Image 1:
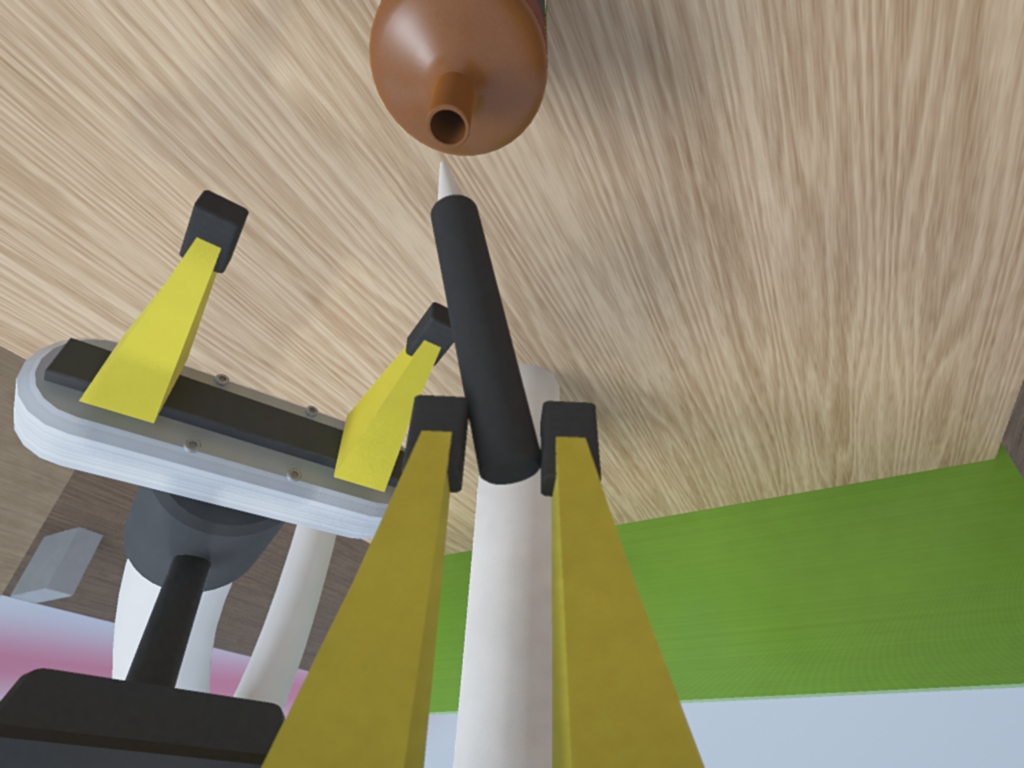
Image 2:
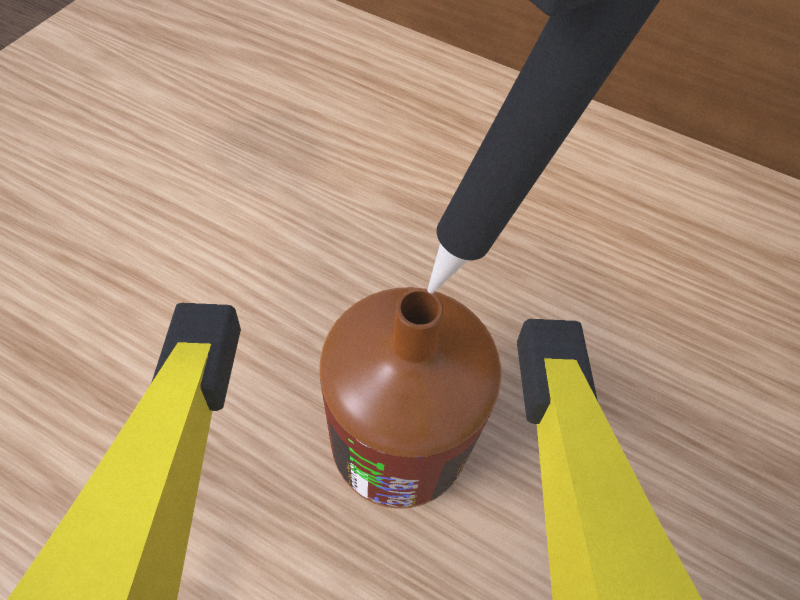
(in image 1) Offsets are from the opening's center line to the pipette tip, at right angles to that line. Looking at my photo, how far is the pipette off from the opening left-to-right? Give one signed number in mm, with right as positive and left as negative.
+0.7 mm

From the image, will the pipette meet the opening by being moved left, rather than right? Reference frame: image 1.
Yes

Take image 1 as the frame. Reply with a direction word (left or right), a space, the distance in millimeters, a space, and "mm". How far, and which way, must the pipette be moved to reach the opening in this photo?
left 0.7 mm

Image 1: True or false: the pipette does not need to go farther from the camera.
True

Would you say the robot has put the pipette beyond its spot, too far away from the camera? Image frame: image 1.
Yes

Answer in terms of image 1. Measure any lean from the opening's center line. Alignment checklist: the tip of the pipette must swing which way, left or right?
right

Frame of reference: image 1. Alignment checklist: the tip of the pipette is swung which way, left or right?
left

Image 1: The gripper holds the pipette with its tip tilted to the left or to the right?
The tip is tilted to the left.
